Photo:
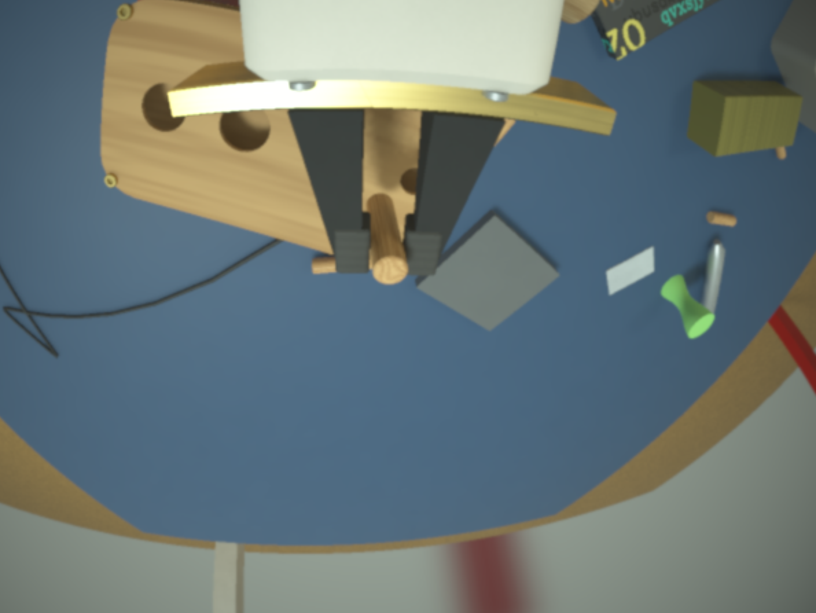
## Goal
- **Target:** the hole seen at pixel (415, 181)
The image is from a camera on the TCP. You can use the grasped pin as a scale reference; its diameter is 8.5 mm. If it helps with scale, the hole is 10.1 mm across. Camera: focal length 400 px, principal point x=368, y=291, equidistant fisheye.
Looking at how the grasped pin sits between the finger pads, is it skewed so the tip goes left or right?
left
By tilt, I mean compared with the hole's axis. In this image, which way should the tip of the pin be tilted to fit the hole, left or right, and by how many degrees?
Right, 4 degrees
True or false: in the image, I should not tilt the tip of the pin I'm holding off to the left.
True
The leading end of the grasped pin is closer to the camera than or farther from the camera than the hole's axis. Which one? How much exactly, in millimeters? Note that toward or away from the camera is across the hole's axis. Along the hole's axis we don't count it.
farther, 1.5 mm
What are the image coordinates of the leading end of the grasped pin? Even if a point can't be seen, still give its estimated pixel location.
x=379, y=204
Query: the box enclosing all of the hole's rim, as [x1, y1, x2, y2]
[400, 167, 430, 195]
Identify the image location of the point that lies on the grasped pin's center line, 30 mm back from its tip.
x=389, y=263
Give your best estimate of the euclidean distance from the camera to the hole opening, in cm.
13.2 cm
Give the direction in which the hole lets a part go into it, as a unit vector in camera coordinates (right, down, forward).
[0.02, -0.65, 0.76]
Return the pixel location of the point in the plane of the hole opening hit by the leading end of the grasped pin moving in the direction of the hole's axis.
x=379, y=189
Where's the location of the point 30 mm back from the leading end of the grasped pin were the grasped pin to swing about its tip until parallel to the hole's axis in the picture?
x=380, y=263
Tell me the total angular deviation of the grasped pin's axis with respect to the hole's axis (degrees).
4°
